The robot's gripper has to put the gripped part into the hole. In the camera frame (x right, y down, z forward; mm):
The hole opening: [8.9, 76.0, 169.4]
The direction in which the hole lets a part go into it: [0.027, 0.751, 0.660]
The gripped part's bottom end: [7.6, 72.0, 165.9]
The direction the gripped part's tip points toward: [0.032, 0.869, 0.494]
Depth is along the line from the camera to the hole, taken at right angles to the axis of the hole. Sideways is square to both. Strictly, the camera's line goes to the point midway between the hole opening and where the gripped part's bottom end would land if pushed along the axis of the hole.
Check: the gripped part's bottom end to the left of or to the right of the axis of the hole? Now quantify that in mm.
left, 1.2 mm

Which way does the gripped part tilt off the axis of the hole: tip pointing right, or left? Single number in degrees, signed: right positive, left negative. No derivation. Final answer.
1

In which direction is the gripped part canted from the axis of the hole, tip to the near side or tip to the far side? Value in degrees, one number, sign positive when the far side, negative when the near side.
-12
